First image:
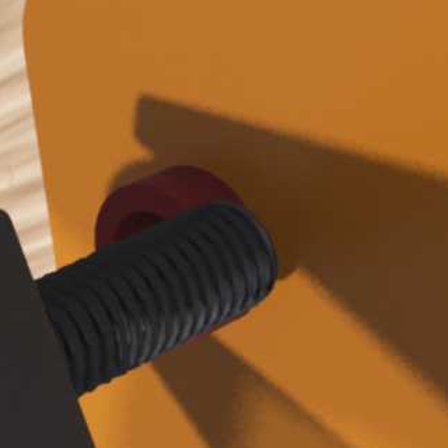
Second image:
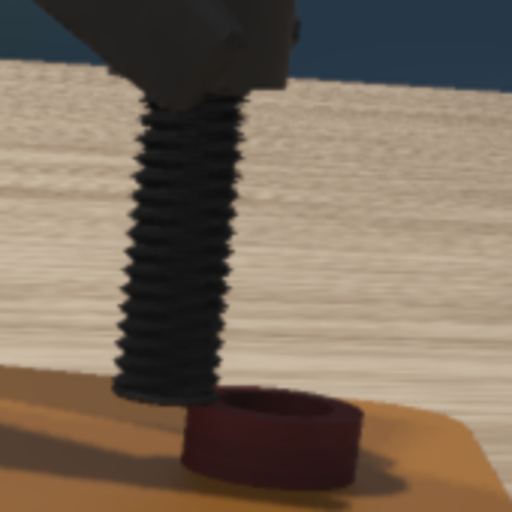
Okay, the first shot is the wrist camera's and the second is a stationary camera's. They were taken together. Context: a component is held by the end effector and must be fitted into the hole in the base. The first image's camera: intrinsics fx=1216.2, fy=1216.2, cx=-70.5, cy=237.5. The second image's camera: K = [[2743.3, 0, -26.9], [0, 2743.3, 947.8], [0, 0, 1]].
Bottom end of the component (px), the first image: [234, 251]
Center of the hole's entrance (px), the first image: [153, 265]
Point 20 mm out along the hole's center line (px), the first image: [18, 326]
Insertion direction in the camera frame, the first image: [0.80, -0.31, 0.52]
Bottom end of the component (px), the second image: [164, 397]
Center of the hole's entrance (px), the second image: [276, 403]
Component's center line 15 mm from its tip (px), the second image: [178, 254]
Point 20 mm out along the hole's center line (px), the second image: [300, 215]
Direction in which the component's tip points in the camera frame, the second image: [-0.08, 0.92, 0.37]
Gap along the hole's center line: 0 mm
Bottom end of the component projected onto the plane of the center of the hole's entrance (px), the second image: [163, 399]
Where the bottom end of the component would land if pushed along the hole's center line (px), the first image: [235, 251]

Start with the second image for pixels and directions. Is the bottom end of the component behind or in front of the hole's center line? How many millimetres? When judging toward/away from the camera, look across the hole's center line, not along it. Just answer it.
4 mm in front

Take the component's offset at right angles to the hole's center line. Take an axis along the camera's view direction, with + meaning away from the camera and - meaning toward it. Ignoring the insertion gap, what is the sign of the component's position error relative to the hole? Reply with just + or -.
-

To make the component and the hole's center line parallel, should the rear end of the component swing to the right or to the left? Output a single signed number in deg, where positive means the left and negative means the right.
-1

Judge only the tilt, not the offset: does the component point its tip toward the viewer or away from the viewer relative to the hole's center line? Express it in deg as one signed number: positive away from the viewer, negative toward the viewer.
0

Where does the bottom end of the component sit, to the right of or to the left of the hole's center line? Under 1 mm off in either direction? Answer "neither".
Left

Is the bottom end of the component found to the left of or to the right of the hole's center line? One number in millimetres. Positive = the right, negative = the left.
-12

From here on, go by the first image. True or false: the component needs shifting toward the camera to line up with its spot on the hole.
False

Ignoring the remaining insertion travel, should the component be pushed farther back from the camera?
Yes.
